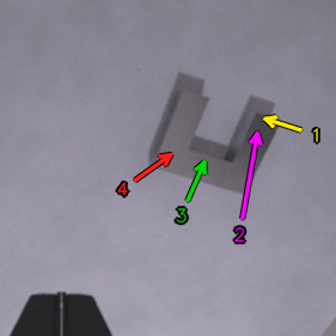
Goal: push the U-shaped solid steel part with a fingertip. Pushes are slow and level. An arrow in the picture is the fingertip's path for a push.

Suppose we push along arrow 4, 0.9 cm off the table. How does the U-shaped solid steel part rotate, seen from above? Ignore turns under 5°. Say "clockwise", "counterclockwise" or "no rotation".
clockwise
